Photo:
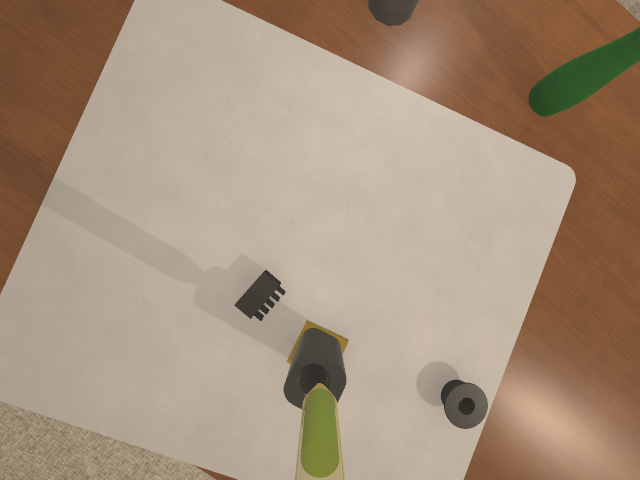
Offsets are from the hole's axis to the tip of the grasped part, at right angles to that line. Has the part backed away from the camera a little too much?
Yes
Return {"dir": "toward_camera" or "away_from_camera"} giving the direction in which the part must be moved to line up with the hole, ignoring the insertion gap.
{"dir": "toward_camera"}
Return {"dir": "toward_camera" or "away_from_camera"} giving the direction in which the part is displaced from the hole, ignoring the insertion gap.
{"dir": "away_from_camera"}
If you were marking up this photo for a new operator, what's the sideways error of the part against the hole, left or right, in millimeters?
Right, 5.4 mm
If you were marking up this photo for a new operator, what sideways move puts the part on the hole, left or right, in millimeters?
Left, 5.4 mm
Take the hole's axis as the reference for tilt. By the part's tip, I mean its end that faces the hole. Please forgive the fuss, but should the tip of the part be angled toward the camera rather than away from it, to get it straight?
No
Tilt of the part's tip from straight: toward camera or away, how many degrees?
Toward, 3°
